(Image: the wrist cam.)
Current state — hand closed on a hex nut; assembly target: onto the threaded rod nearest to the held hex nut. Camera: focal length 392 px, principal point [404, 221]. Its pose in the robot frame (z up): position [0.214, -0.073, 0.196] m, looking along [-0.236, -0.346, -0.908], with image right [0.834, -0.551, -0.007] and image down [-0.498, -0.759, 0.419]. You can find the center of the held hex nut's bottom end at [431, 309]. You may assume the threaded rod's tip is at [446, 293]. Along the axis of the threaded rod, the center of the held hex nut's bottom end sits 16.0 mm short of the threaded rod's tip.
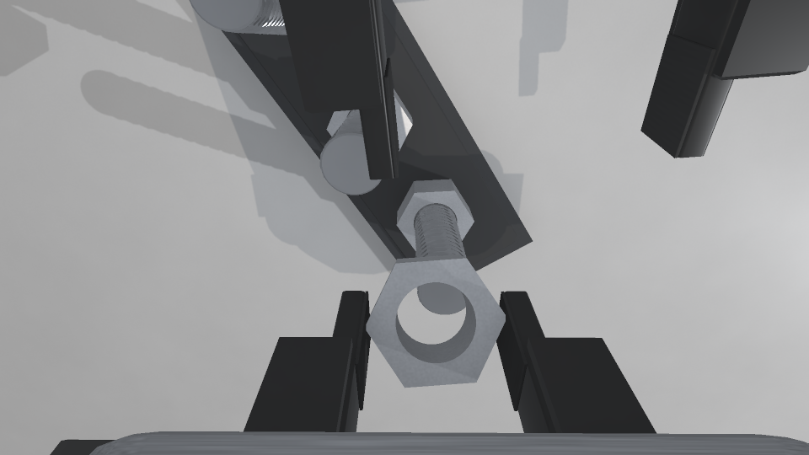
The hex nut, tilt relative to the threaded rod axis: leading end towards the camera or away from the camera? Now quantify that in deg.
away, 26°

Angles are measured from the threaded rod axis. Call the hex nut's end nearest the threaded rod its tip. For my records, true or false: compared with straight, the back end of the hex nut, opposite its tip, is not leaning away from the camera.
True

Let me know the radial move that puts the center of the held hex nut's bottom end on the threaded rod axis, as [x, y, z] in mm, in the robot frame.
[2.1, -7.8, 0.0]

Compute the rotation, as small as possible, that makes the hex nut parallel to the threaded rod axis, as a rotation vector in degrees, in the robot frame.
[22, -15, 0]

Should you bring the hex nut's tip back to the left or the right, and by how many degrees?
The right, 4°

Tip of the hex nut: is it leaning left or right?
Left.

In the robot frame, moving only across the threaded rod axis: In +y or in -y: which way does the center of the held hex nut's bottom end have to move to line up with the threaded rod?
-y

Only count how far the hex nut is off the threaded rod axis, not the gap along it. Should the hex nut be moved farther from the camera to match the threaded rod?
Yes

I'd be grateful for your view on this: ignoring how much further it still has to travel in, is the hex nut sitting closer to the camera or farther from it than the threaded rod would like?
closer

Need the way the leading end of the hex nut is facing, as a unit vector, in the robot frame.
[-0.25, -0.37, -0.90]
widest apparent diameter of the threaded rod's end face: 53 px
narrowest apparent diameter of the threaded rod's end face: 43 px
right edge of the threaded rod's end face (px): [472, 290]
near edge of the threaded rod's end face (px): [443, 271]
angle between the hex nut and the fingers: 31°
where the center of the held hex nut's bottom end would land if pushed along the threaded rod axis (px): [428, 280]
